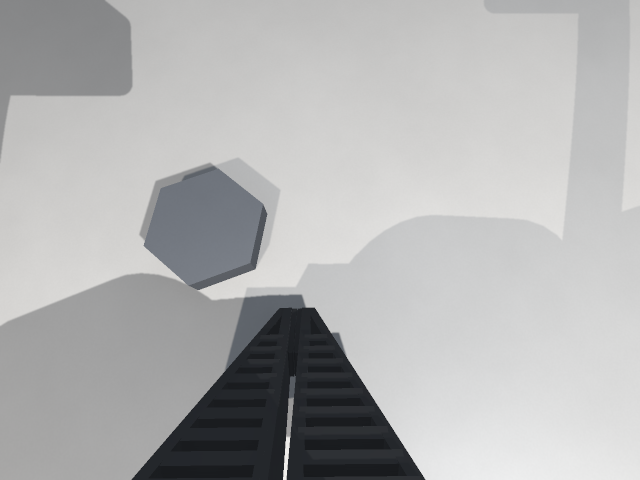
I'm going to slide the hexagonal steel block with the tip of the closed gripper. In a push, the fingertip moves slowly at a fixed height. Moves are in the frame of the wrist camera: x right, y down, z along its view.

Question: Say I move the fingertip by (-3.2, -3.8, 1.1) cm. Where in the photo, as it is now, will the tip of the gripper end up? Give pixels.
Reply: (223, 222)

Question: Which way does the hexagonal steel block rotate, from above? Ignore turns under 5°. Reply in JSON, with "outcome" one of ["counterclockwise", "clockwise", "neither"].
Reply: {"outcome": "counterclockwise"}

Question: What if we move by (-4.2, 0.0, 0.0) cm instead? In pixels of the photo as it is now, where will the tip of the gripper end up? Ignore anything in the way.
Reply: (189, 319)
